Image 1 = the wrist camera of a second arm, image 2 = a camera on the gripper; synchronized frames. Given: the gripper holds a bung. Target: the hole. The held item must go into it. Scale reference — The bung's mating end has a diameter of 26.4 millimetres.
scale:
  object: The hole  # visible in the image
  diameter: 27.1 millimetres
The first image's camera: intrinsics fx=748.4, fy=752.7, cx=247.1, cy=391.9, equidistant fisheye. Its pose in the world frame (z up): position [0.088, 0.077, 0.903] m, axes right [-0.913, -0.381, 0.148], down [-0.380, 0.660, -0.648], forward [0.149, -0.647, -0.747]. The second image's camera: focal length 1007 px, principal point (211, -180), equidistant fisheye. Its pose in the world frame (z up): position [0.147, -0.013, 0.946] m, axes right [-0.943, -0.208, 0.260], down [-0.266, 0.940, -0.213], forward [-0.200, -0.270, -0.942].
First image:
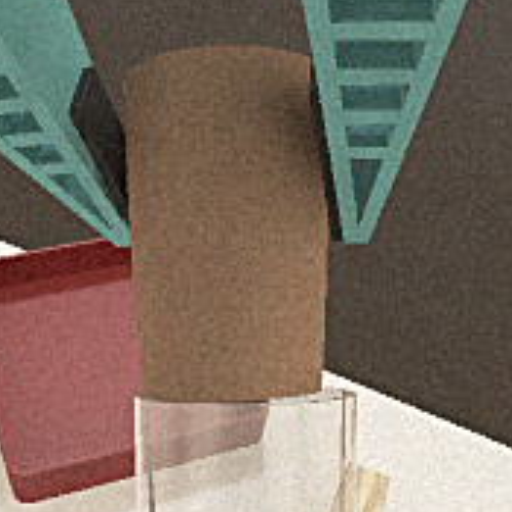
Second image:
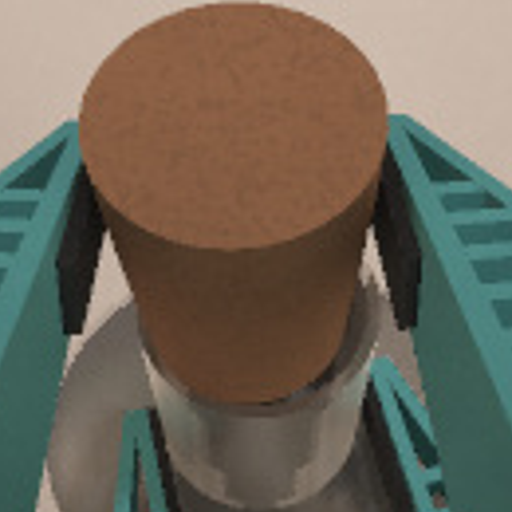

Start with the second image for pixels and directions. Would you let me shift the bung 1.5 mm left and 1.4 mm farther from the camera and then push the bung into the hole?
Not yet. That move goes the wrong way. Shift the bung 1.5 mm right and 1.4 mm farther from the camera. Then guide it straight in.
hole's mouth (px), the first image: (245, 393)
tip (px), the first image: (233, 391)
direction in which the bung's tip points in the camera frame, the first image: [0.03, 0.99, 0.10]
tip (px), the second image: (247, 315)
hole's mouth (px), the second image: (258, 306)
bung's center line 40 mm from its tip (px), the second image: (234, 131)
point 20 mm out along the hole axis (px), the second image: (257, 226)
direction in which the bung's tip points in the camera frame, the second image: [0.06, 0.80, 0.59]
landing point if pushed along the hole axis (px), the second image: (247, 316)
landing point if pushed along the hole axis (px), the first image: (233, 394)
